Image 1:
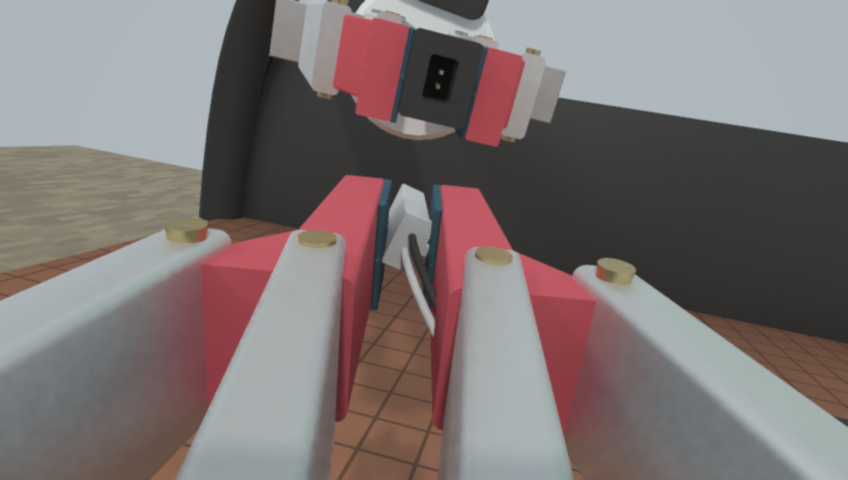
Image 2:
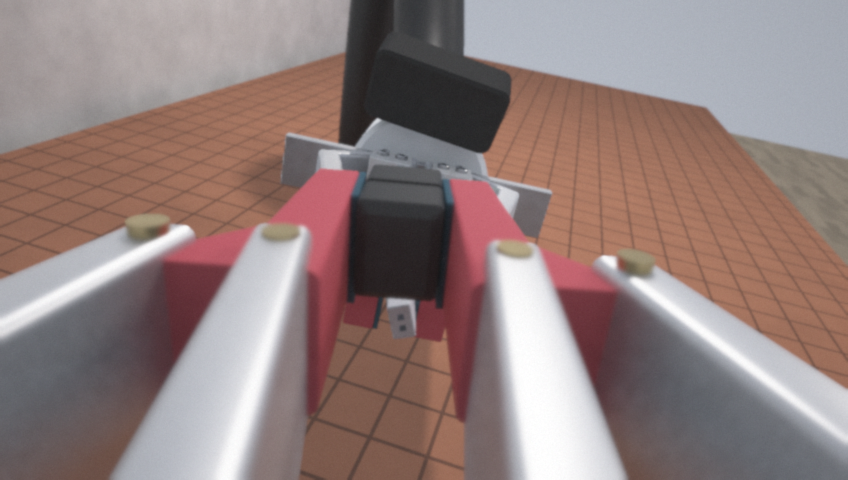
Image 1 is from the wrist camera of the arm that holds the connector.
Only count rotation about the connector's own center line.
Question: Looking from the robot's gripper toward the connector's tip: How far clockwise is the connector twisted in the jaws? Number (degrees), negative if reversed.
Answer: 21
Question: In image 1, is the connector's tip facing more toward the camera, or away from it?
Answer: Away
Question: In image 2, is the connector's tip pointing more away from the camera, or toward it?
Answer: Toward
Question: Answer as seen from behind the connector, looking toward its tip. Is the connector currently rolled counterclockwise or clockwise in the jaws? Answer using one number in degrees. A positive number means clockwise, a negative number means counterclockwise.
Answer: 21
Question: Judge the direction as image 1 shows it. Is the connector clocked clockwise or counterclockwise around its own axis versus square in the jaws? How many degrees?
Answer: Clockwise, 21°
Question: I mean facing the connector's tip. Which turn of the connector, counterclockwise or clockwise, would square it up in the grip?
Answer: Clockwise
